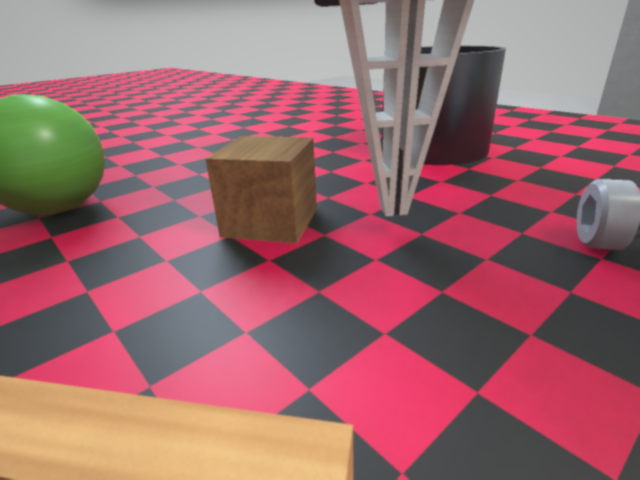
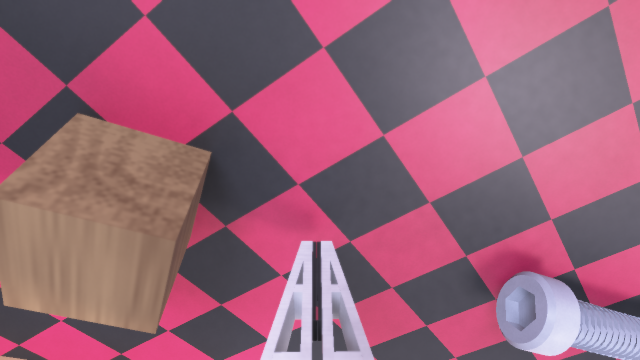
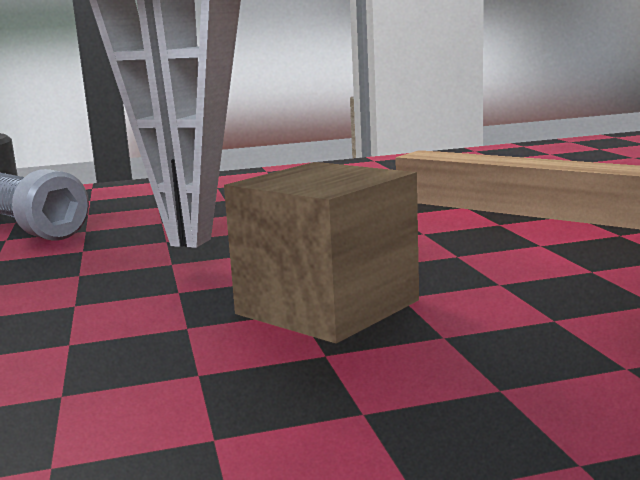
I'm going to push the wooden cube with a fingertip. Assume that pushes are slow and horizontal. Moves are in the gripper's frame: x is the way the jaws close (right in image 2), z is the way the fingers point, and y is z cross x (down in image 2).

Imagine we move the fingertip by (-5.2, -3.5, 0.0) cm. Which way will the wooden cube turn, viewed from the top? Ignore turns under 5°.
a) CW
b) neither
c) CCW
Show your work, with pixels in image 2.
The push goes from (316, 252) to (151, 175).
In image 2, it goes mostly left.
The center of mass is at (116, 222). Projected to the push's height, it's at (127, 203).
The push's line passes above the center of mass.
Pushing left, above the center of mass, turns it counterclockwise.
Answer: c

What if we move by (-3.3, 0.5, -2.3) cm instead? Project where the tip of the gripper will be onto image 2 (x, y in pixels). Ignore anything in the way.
(216, 316)
